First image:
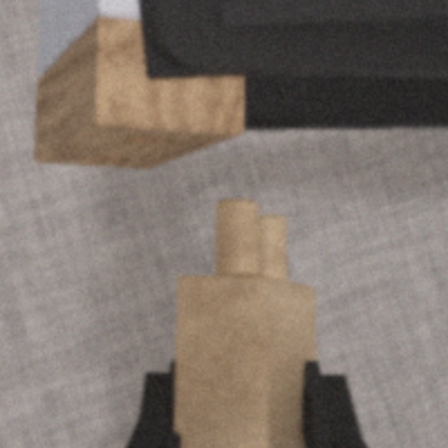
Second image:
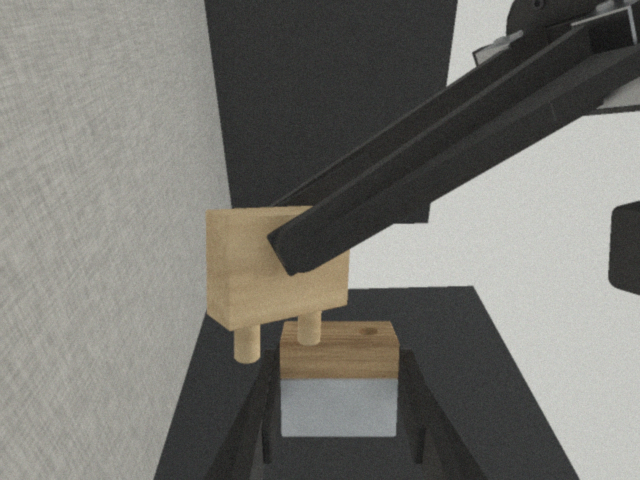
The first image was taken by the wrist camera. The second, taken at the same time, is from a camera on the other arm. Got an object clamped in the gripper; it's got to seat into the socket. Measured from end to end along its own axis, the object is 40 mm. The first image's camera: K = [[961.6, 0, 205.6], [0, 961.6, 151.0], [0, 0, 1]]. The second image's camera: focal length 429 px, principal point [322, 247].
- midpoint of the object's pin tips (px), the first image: [253, 208]
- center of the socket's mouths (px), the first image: [126, 150]
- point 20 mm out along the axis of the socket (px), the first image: [122, 295]
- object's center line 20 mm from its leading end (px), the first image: [253, 330]
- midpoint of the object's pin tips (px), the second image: [279, 349]
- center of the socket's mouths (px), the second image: [338, 331]
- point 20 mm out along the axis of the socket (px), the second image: [338, 276]
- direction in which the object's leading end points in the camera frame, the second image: [-0.04, 0.98, 0.20]
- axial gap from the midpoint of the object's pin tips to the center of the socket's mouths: 5.7 mm
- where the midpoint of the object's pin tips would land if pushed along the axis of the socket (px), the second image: [279, 368]
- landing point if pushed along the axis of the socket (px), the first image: [253, 174]
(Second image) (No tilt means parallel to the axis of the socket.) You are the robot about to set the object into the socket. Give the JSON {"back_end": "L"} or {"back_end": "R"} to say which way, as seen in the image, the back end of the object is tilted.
{"back_end": "R"}
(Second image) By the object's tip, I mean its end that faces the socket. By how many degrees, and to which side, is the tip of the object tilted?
2° to the left
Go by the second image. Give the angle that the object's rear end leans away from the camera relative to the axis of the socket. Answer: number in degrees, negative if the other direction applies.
0
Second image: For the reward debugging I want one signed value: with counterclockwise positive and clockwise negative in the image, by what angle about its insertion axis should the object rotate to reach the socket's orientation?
-37°
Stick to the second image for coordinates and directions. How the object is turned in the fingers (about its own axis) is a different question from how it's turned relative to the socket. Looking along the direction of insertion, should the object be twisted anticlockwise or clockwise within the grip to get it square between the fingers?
clockwise
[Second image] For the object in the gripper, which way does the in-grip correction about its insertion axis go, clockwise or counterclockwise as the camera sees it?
clockwise
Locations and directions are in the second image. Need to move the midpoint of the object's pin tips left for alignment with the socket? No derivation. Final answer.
no
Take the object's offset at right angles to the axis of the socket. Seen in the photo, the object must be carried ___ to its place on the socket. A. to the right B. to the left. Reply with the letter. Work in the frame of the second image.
A
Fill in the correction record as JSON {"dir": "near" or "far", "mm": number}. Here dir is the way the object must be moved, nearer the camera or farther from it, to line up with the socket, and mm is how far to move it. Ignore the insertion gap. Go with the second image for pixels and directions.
{"dir": "far", "mm": 26.6}
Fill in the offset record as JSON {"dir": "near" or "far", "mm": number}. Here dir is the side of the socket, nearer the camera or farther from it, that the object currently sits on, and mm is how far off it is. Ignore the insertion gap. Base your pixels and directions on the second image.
{"dir": "near", "mm": 26.6}
